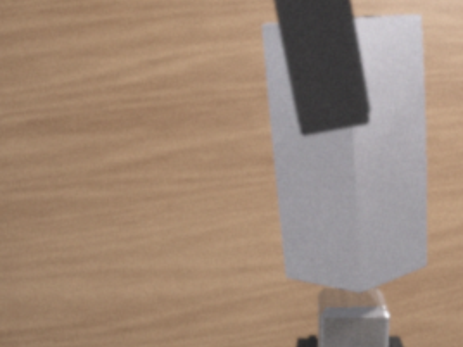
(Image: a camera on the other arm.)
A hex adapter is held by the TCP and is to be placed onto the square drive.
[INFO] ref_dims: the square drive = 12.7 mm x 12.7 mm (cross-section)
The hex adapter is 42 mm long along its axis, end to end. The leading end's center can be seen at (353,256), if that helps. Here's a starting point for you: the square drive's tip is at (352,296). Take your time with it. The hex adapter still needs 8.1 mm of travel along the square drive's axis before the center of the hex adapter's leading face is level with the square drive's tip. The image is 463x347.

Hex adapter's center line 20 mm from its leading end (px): (347,150)
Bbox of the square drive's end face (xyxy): [323, 286, 384, 308]
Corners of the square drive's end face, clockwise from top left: (323,287), (377,286), (384,307), (325,308)
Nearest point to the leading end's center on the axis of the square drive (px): (353,255)
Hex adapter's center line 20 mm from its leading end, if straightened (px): (355,146)
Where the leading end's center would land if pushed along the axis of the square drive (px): (352,297)
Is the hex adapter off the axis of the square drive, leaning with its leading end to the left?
No
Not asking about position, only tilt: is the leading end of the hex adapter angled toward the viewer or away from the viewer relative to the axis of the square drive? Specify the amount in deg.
Away, 9 degrees
